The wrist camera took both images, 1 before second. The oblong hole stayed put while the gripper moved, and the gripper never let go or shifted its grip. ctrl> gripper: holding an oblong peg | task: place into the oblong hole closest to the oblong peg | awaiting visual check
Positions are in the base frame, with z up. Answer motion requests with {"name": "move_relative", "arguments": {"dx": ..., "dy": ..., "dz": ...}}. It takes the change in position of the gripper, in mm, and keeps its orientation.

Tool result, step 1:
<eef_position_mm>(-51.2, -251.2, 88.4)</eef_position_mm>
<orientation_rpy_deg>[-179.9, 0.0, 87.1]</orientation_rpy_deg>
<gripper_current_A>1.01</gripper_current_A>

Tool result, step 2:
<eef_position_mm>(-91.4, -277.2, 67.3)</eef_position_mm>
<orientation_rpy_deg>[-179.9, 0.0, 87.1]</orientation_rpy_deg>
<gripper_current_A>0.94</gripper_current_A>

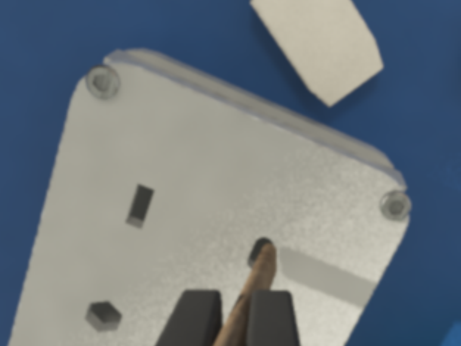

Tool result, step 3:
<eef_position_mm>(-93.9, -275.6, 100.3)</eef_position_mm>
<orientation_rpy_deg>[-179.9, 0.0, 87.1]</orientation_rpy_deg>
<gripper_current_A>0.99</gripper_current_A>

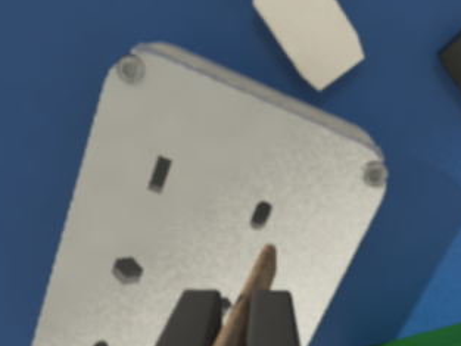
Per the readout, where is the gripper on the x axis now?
-93.9
